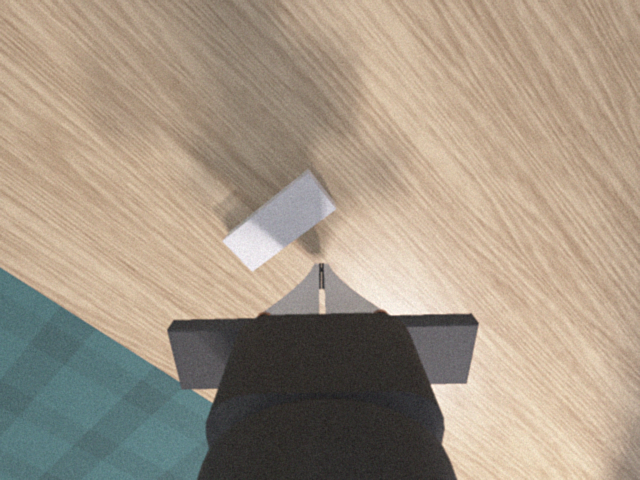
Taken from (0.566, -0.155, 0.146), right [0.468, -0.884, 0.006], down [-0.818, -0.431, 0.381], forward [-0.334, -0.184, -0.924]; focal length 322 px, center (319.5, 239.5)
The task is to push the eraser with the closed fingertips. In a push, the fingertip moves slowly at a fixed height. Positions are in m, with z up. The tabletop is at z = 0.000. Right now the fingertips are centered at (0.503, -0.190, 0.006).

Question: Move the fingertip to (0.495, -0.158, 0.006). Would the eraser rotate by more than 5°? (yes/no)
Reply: yes
